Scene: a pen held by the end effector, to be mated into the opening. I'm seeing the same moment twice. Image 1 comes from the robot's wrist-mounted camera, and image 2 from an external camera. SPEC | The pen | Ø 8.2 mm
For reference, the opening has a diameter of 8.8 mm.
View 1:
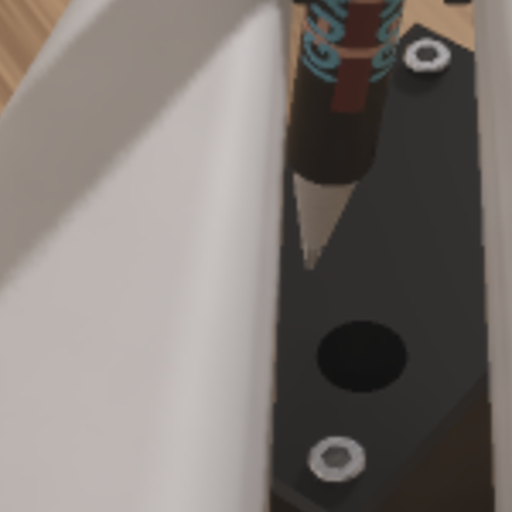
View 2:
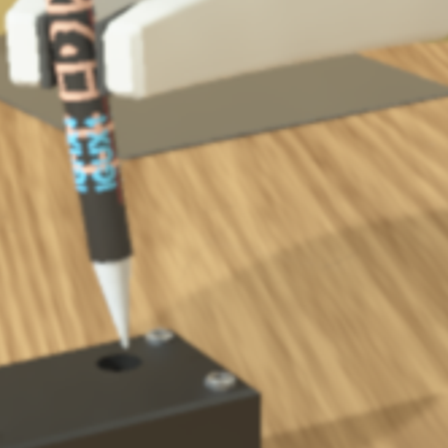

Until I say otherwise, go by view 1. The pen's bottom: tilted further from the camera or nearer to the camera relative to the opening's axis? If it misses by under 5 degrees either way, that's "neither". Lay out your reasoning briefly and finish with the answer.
If it were straight, the pen would be seen about 38° from end-on
It's seen about 38° from end-on
Its upper end leans 38 - 38 = 0°
=> neither
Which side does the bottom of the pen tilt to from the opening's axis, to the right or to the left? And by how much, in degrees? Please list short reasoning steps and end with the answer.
Bottom at (309, 265)
30 mm back along its center line: (345, 59)
If it were straight, that would be at (301, 55)
The difference has a component of 44.2 px to the right
At about 11.59 px/mm, that's 44.2 / 11.59 = 3.8 mm
Its upper end leans asin(3.8 / 30) = 7° that way, so its bottom points to the left
=> 7 degrees left
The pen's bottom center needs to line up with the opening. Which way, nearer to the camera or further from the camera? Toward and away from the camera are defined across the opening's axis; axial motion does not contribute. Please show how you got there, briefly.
View 1: bottom at (309, 265), opening at (361, 356)
View 2: bottom at (126, 345), opening at (119, 362)
Let g be the gap along the axis, d the offset away from view 1's camera, and s the offset to the right in view 1
s ≈ -4.8 mm
In view 1 it looks 9.1 mm out along the axis: 0.58 g + 0.82 d + 0.02 s = 9.1
In view 2 it looks 3.1 mm out along the axis: 0.92 g - 0.35 d + 0.17 s = 3.1
Solving: g = 6.7 mm, d = 6.5 mm
=> nearer
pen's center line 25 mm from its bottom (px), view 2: (104, 216)
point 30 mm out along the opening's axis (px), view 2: (111, 212)
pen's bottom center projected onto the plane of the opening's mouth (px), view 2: (127, 378)
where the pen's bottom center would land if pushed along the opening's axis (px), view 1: (311, 305)
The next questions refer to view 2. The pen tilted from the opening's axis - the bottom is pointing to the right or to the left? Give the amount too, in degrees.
6 degrees right
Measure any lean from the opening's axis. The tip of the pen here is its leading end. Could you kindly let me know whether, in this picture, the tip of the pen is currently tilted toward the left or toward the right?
The tip is tilted toward the right.
